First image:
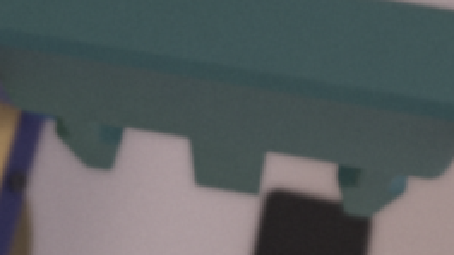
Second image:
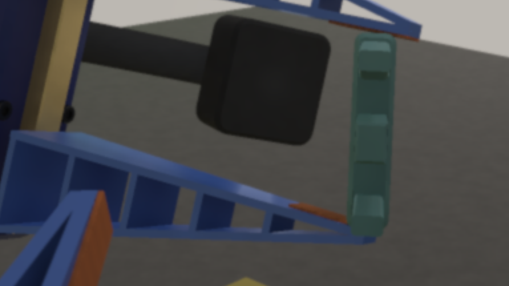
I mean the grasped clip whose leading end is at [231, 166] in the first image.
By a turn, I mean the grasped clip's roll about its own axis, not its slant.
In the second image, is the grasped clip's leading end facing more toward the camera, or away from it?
toward
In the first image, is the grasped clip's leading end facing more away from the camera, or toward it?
away
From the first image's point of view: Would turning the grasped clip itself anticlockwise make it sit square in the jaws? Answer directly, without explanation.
yes
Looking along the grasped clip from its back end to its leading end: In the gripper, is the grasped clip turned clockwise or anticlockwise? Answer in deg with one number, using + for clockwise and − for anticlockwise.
9.7
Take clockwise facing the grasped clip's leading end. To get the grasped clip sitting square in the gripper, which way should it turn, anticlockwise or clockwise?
clockwise
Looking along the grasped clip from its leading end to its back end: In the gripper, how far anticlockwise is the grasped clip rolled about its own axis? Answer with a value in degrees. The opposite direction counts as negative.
9.7
